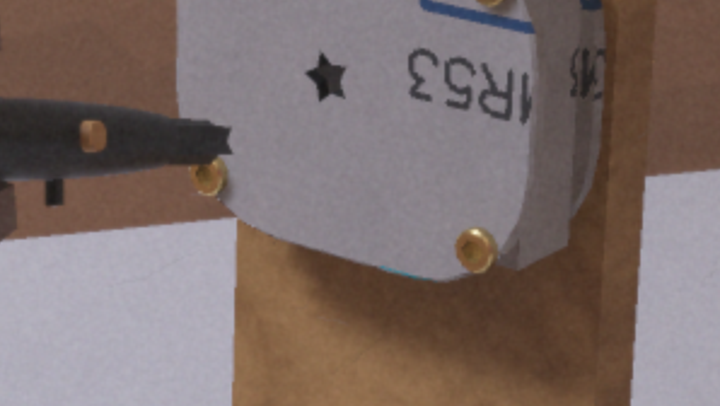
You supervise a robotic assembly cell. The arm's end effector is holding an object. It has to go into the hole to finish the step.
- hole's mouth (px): x=327, y=78
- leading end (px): x=216, y=141
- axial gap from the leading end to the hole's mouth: 22.4 mm
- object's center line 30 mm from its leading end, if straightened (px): x=3, y=223
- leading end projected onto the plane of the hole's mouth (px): x=352, y=89
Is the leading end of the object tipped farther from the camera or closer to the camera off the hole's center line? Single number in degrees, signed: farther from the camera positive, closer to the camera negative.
12
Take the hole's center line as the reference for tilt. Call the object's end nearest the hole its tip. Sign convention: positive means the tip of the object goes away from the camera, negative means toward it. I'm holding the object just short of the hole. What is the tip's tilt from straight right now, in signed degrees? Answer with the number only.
12
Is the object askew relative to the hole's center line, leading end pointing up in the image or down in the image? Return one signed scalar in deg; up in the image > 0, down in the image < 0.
-11
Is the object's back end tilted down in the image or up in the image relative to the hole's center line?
up
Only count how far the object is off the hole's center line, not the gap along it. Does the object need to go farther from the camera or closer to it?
Farther from the camera, by 2.6 mm.
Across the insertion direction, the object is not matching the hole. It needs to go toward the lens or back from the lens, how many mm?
Back from the lens, 2.6 mm.
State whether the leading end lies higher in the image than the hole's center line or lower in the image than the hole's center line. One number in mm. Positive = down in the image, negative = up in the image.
2.0
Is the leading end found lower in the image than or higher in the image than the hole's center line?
lower
